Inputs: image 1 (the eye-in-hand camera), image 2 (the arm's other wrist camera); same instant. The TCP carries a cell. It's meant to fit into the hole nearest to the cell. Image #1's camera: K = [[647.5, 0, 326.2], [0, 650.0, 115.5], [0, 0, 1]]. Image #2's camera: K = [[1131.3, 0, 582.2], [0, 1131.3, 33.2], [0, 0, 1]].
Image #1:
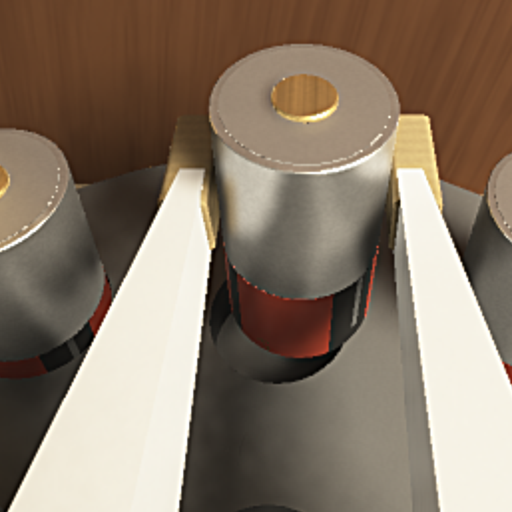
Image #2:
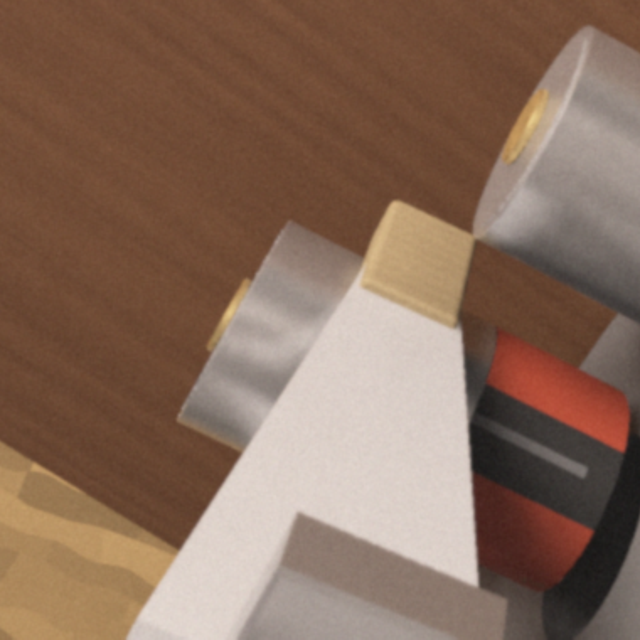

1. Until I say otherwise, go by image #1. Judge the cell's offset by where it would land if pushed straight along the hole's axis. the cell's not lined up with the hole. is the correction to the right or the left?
to the left
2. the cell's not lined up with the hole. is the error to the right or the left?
to the right
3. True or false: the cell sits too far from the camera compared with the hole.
True
